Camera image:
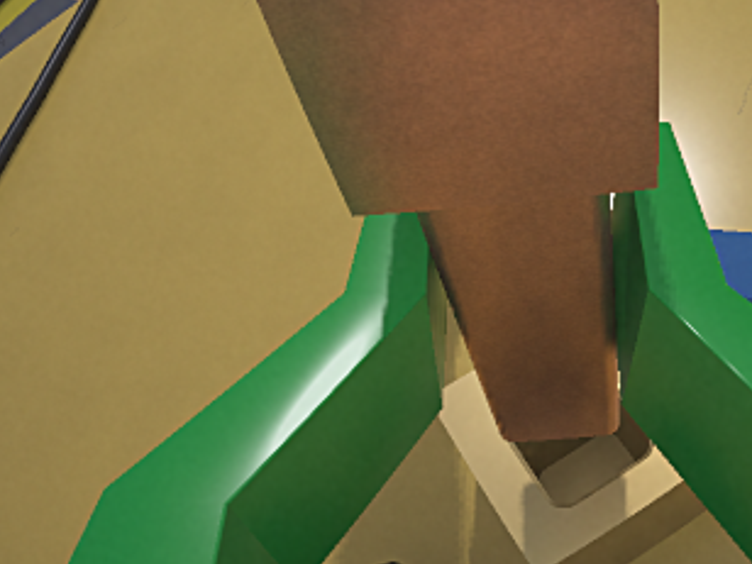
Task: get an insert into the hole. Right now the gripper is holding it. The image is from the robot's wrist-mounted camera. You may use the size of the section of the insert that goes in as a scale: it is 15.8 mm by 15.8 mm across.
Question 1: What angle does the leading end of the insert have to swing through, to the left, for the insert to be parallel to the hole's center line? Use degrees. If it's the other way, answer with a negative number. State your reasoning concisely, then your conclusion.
Leading end at [557, 385]
50 mm back along its center line: [511, 148]
If it were straight, that would be at [475, 170]
The difference has a component of 41.6 px to the right
At about 11.68 px/mm, that's 41.6 / 11.68 = 3.6 mm
Its upper end leans asin(3.6 / 50) = 4° that way, so its leading end points to the left
Answer: -4
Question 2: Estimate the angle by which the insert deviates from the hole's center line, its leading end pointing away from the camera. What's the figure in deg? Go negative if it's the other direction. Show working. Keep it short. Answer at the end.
Leading end at [557, 385]
50 mm back along its center line: [511, 148]
If it were straight, that would be at [475, 170]
The difference has a component of 9.0 px further from the camera
At about 9.06 px/mm, that's 9.0 / 9.06 = 1.0 mm
Its upper end leans asin(1.0 / 50) = 1° that way, so its leading end points nearer to the camera
Answer: -1
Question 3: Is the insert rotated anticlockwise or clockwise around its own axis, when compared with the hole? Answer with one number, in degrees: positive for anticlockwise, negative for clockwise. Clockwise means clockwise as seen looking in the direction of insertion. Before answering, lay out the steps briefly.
Across its leading end, its midline runs from [499, 389] to [615, 380]
Matched to the hole, that would run from [506, 414] to [605, 355]
So it's rolled about 29° clockwise
Answer: -29
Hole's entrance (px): [576, 434]
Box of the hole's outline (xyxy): [500, 362, 656, 510]
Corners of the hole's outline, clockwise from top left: [500, 421], [593, 362], [656, 446], [558, 510]
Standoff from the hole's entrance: 21.2 mm
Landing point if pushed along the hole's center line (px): [575, 432]
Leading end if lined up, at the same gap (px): [559, 387]
